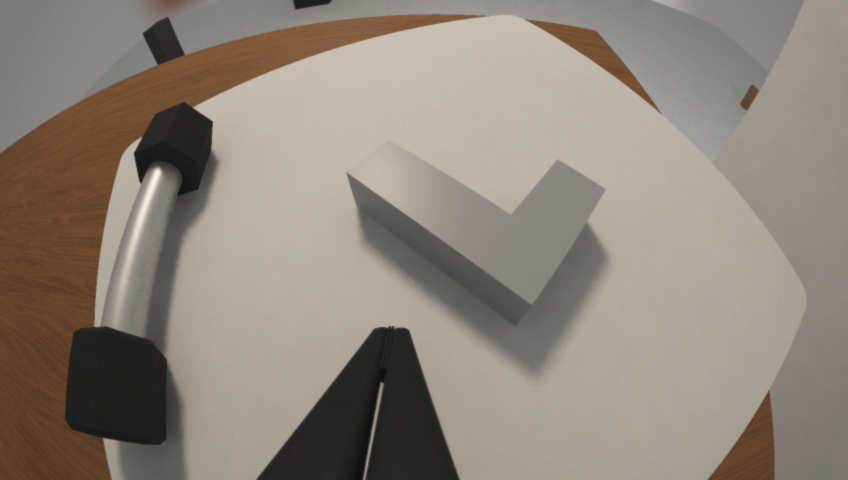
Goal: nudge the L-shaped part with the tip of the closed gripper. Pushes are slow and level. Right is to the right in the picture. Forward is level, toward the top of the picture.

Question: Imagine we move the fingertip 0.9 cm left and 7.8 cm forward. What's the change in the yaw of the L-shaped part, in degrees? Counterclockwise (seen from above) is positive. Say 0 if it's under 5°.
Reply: -18

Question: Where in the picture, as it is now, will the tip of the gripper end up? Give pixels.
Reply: [382, 170]

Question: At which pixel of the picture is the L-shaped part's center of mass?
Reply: [482, 223]

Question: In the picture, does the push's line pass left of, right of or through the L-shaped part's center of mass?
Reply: Left of it

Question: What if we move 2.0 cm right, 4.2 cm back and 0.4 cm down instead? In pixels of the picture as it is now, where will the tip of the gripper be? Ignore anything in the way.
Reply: [451, 449]
